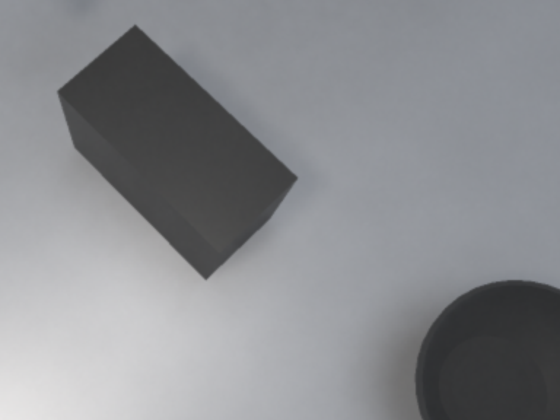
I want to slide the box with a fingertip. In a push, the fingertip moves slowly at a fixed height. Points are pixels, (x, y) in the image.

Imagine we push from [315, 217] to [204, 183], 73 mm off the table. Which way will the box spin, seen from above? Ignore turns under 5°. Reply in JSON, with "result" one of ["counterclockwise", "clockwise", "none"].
{"result": "clockwise"}
